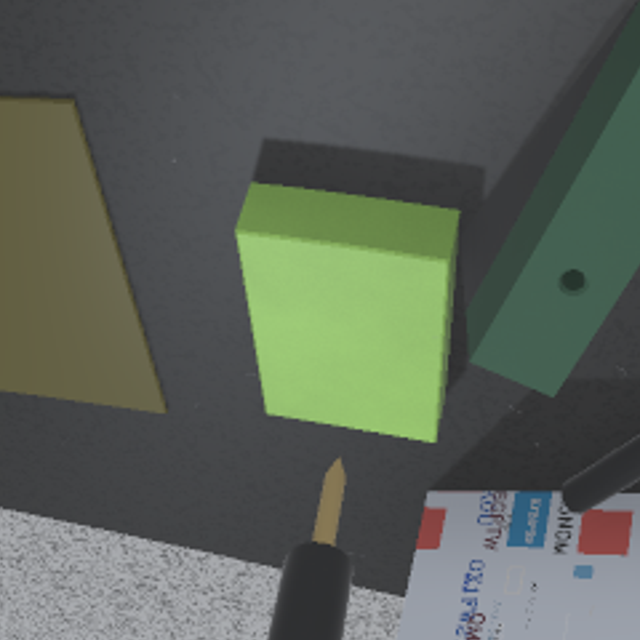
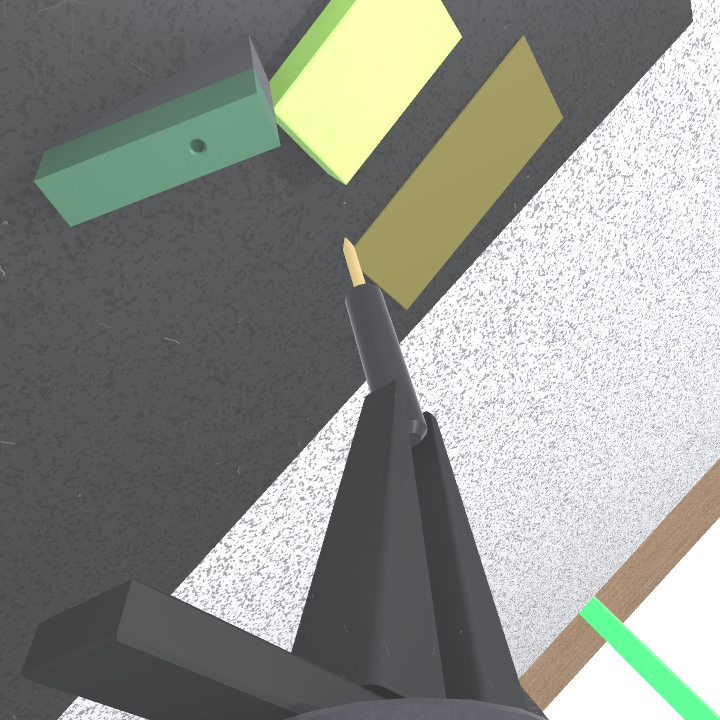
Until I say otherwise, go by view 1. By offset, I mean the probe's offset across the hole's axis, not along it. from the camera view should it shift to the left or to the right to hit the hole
to the right

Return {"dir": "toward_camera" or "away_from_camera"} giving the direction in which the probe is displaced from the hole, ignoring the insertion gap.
{"dir": "away_from_camera"}

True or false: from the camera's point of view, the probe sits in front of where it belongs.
False

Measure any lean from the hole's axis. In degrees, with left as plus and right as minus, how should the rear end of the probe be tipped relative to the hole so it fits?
-3°

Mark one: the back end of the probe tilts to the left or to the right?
left
